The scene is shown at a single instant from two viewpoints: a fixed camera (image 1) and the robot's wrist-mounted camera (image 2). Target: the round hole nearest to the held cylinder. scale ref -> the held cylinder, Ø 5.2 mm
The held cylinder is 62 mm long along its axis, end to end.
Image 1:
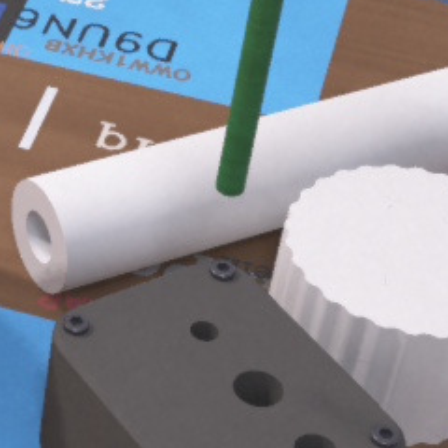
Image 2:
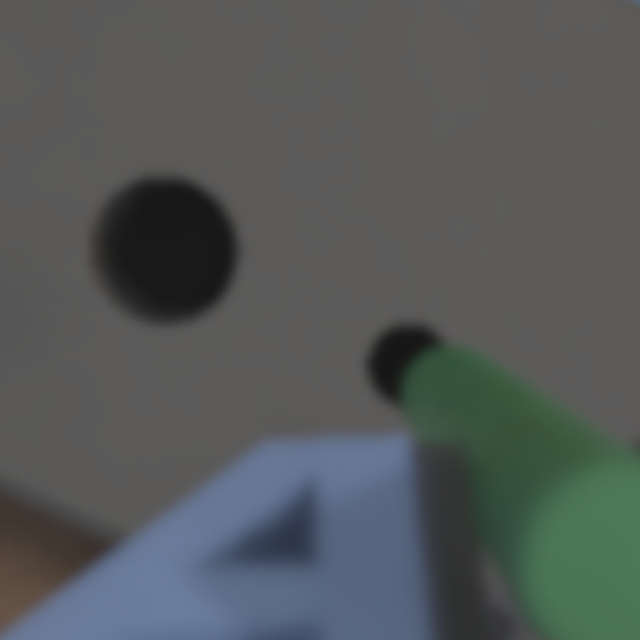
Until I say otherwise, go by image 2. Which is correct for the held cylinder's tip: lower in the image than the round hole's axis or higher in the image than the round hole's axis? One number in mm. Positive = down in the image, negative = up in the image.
0
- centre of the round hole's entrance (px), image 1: (204, 331)
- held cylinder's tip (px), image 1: (229, 188)
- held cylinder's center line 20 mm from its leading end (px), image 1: (248, 96)
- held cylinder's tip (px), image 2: (454, 398)
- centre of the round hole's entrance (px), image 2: (409, 365)
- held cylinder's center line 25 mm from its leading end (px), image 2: (496, 441)
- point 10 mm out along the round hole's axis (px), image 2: (417, 375)
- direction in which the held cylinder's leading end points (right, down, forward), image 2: [-0.06, -0.16, 0.98]
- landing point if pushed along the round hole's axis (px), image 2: (417, 360)
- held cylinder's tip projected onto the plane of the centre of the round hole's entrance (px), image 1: (201, 330)
